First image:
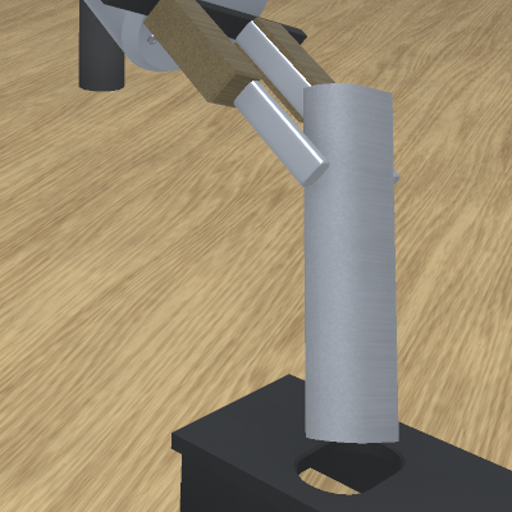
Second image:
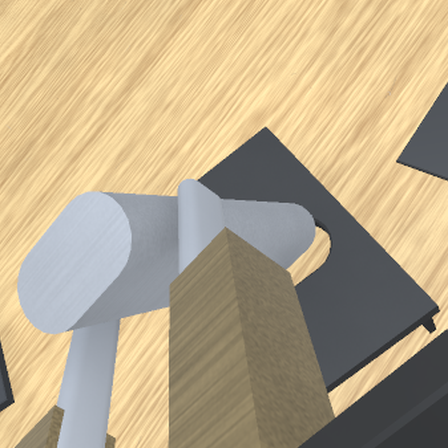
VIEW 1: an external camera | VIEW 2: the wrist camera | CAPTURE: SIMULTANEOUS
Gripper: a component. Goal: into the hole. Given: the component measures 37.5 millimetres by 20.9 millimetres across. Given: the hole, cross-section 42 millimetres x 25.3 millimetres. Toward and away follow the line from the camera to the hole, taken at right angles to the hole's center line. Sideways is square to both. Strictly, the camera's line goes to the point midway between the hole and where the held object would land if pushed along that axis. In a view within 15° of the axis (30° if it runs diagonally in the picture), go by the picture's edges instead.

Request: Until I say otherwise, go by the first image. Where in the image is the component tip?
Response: [352, 438]
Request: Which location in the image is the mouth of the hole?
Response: [349, 463]
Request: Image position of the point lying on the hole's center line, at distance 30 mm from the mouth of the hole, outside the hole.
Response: [356, 387]
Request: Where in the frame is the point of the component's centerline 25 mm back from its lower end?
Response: [351, 366]
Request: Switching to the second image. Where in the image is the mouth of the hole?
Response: [282, 258]
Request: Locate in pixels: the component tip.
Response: [275, 243]
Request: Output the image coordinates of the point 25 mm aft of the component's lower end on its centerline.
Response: [249, 246]
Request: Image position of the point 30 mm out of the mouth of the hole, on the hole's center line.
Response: [258, 227]
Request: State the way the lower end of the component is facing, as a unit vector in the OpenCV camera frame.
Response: [0.52, 0.02, 0.86]
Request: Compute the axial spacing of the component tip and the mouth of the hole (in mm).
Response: 11
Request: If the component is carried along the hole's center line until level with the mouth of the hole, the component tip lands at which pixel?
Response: [283, 254]
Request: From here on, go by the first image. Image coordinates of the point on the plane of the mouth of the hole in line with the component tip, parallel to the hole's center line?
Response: [349, 465]
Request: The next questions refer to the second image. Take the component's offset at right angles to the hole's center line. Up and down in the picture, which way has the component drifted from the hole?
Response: Up
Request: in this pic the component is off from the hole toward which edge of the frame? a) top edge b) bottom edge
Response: a
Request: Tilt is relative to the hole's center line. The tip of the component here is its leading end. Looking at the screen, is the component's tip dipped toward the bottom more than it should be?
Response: No
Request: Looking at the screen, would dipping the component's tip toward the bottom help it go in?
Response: Yes
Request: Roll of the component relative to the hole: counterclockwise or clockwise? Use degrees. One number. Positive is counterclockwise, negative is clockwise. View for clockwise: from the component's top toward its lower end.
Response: 0
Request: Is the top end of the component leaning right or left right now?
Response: Left
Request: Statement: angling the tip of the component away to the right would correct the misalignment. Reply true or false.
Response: false
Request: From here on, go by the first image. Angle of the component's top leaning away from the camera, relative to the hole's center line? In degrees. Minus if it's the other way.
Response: 25
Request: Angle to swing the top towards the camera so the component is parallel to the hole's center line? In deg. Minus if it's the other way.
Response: 25
